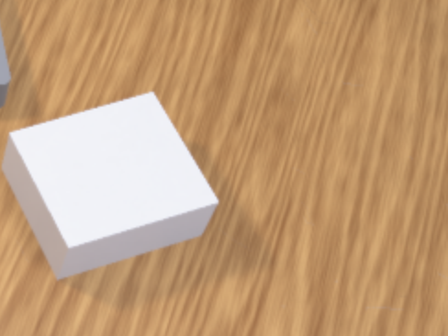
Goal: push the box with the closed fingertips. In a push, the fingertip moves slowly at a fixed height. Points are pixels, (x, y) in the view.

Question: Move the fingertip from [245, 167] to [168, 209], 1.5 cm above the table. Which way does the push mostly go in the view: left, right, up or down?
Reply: left

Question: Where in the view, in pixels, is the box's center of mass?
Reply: [105, 184]

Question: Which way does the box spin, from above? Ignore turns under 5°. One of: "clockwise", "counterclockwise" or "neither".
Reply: clockwise
